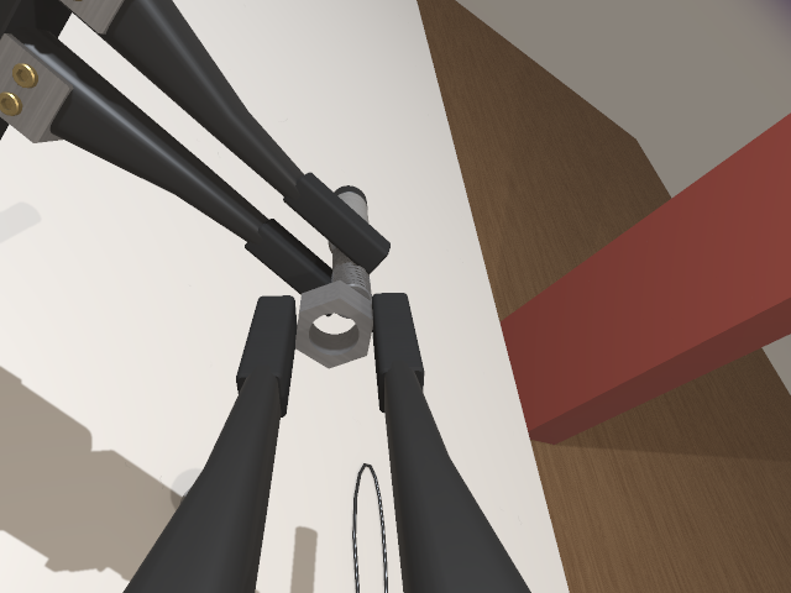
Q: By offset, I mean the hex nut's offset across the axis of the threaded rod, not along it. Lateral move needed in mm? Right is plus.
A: 4 mm
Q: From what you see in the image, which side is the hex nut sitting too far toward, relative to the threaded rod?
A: The left
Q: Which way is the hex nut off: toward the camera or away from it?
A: Away from the camera, 1 mm.
